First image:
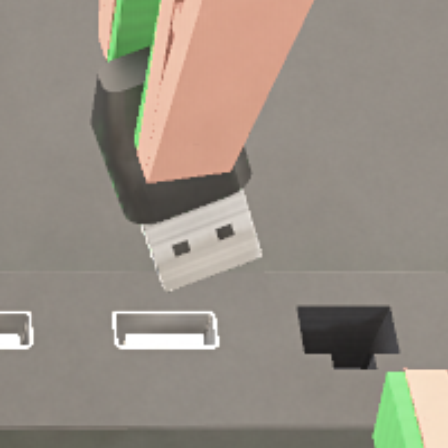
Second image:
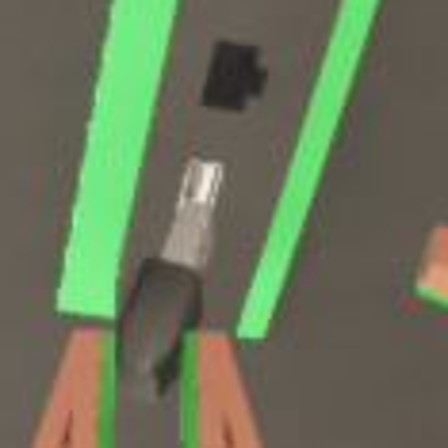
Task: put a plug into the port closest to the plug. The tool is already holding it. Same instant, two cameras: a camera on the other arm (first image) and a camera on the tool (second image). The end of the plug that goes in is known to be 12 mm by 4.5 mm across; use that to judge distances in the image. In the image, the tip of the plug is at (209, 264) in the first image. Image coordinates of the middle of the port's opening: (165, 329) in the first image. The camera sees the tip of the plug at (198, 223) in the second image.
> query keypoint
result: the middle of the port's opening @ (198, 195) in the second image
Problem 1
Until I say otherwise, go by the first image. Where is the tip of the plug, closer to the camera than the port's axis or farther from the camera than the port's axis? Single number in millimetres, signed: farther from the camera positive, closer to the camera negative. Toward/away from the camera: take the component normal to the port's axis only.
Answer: 2.1
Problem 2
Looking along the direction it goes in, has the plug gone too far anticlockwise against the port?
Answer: Yes
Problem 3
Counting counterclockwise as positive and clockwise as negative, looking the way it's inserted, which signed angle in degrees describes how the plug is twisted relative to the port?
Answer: 10.0°
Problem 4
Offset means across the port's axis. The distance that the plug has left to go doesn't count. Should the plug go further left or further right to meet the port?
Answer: left
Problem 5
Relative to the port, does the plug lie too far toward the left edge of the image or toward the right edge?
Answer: It lies too far toward the right edge.
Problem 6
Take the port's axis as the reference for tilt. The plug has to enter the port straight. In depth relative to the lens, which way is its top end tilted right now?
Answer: Away from the lens
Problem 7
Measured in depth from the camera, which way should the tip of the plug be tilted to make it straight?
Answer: Away from the camera
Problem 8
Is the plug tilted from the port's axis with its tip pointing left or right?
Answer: Right
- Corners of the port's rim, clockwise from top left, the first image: (114, 313), (212, 313), (216, 345), (117, 345)
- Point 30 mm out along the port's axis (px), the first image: (205, 179)
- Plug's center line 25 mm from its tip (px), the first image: (155, 96)
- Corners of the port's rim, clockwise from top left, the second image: (192, 162), (220, 167), (204, 226), (176, 221)
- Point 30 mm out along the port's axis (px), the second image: (203, 316)
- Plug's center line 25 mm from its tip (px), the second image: (145, 359)
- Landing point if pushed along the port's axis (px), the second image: (196, 177)
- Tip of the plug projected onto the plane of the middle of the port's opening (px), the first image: (192, 322)
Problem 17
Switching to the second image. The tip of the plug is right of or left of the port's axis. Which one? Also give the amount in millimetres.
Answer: Left, 0.2 mm
